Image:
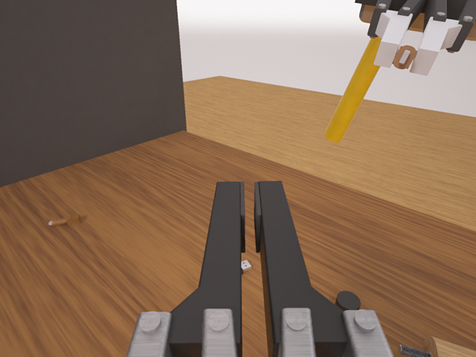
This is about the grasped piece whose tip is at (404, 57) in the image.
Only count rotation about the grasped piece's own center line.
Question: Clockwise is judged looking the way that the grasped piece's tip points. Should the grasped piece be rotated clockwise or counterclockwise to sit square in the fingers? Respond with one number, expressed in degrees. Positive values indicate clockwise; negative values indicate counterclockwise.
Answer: 6

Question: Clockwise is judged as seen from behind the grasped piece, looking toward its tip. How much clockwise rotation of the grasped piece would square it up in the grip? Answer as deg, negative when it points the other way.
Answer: 6

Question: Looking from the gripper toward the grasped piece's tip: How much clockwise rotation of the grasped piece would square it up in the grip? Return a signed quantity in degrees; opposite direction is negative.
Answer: 6
